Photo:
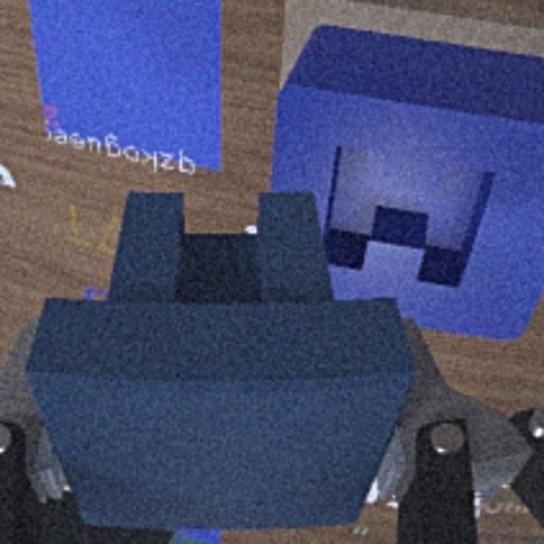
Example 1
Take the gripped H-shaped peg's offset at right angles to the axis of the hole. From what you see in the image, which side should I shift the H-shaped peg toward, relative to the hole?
The right

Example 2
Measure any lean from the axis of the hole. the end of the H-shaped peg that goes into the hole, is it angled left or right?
left

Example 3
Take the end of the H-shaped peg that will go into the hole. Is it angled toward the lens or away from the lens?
Away from the lens
